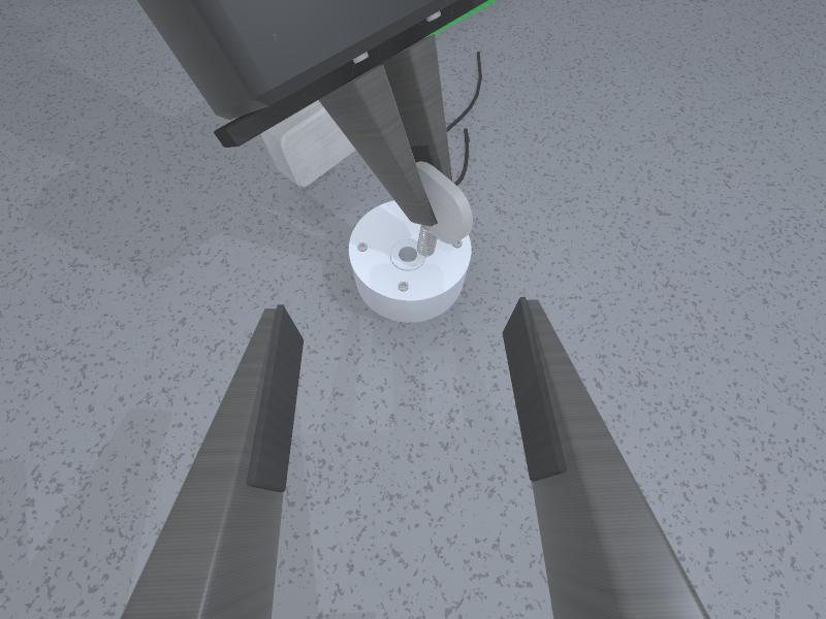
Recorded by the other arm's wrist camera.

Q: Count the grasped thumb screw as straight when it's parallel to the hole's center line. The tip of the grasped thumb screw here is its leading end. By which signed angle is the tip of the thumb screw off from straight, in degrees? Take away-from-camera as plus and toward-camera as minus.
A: -4.8°
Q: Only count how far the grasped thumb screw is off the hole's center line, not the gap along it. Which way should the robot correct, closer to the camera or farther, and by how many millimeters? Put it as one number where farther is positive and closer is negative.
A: -3.1 mm
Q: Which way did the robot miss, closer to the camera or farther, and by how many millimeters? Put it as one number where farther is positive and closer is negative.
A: +3.1 mm
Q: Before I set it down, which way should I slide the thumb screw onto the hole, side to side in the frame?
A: Left
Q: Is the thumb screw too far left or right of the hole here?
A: right
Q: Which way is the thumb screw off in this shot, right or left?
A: It's off to the right.
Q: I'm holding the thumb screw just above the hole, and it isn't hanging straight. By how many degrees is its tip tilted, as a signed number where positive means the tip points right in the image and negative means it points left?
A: -4.3°
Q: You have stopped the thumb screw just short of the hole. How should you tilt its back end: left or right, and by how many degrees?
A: Left, 4.3°
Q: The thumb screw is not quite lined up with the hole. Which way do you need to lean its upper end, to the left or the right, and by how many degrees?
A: To the left, 4.3°
